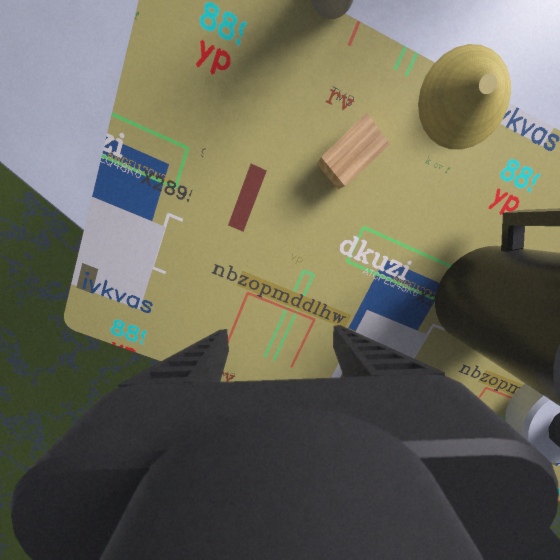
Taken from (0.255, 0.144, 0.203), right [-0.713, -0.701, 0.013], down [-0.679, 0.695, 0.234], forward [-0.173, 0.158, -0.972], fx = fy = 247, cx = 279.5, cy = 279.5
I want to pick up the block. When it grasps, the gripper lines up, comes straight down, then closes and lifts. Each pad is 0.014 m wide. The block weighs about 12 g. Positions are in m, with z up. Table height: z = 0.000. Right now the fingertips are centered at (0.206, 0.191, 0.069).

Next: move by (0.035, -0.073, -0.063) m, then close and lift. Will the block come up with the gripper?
No

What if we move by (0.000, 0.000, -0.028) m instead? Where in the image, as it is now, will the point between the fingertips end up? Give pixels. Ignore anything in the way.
(280, 319)

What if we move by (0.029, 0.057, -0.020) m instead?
(191, 352)

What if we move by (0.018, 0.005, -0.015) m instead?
(254, 313)
